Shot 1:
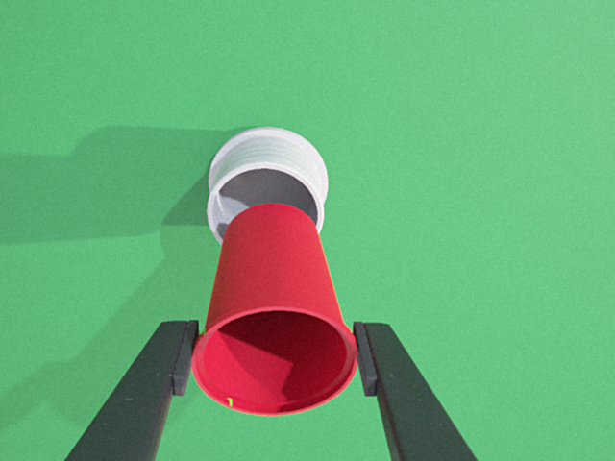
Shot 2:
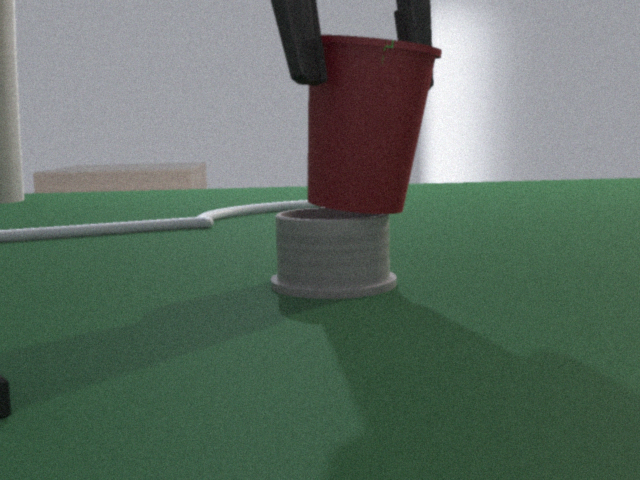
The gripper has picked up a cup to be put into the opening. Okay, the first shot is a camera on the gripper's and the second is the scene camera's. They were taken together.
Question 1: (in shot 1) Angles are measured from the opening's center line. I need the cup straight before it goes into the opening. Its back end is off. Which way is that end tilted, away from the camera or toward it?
Away from the camera.
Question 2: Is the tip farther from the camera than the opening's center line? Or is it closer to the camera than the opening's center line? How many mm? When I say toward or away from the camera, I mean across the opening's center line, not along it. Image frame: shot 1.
farther, 7 mm
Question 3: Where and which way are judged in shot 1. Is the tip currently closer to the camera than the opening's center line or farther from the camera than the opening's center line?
farther
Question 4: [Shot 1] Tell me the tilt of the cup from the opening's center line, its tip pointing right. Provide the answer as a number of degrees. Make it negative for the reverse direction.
-4
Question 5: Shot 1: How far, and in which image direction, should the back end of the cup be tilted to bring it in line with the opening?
4° to the left
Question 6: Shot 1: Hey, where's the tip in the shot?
(271, 242)
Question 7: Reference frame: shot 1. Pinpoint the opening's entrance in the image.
(265, 216)
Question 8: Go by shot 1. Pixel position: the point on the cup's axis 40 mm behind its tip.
(275, 345)
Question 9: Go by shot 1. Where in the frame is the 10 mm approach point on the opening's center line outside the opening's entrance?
(263, 234)
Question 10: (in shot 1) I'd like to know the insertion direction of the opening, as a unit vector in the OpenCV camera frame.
[-0.01, -0.53, 0.85]
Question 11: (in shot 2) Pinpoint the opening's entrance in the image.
(332, 213)
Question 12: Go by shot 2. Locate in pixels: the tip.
(354, 205)
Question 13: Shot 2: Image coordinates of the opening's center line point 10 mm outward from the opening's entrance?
(331, 179)
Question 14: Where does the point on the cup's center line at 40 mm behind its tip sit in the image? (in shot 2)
(370, 67)
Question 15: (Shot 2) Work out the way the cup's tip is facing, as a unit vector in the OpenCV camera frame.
[-0.10, 0.98, 0.18]
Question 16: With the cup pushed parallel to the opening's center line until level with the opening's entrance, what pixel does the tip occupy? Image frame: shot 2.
(355, 214)
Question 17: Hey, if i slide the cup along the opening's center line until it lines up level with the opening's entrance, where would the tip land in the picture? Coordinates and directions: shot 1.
(271, 237)
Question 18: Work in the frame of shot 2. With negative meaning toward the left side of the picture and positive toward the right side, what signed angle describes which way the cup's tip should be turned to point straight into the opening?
+7°
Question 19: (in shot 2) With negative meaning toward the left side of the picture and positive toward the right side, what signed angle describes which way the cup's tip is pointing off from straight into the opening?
-7°
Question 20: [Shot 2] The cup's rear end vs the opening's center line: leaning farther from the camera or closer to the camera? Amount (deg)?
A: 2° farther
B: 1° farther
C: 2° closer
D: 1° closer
C
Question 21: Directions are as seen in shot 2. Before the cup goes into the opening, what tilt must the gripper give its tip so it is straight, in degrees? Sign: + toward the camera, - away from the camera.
+2°
